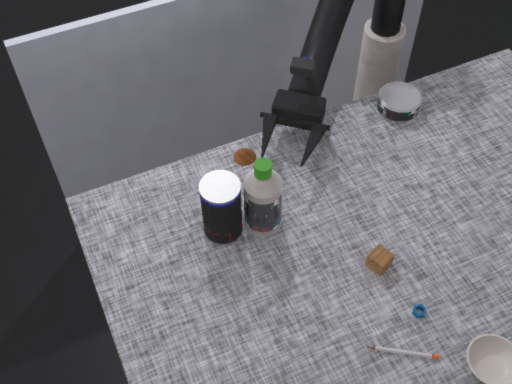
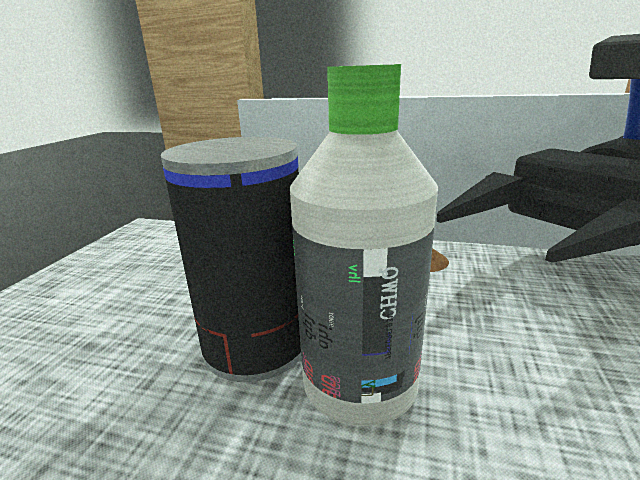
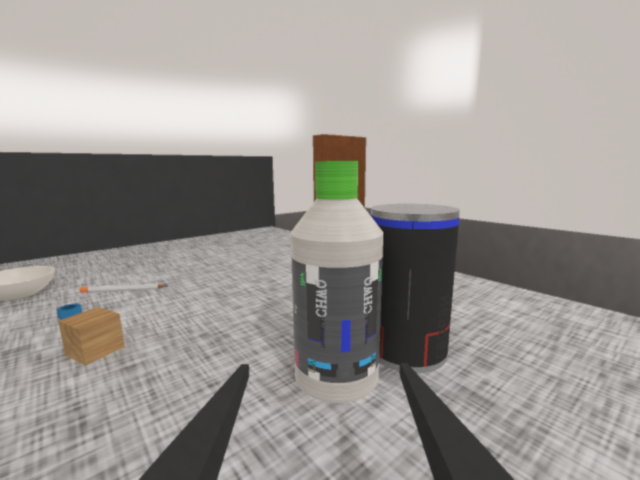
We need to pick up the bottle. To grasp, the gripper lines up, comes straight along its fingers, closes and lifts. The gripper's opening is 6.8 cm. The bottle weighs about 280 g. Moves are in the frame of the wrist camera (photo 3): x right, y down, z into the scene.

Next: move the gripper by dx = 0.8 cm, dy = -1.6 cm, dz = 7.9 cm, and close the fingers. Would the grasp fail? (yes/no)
no

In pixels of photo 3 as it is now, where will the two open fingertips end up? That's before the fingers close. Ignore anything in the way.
(286, 300) and (383, 299)
